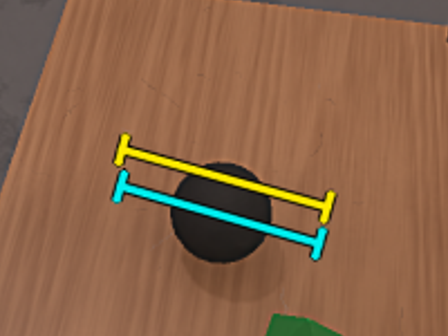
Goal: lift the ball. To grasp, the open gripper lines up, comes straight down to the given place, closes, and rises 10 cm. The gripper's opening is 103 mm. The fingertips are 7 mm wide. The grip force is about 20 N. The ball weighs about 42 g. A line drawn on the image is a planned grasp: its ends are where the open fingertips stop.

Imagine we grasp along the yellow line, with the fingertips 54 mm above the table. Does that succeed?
No.
